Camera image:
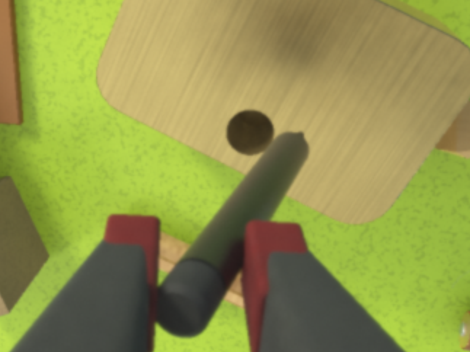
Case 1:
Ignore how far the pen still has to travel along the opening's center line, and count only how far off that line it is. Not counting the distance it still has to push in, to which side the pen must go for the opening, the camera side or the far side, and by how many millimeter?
To the far side, 11.2 mm.
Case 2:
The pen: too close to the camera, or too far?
Too close
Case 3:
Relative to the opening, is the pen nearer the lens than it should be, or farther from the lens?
Nearer
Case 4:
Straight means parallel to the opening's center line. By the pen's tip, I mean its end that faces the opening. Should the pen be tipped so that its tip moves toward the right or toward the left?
Its tip should move toward the left.
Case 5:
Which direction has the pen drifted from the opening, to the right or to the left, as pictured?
It has drifted to the right.
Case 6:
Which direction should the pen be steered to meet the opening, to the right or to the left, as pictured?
It should be steered to the left.
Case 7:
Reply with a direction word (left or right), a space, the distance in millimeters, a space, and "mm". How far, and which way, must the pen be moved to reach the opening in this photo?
left 13.7 mm
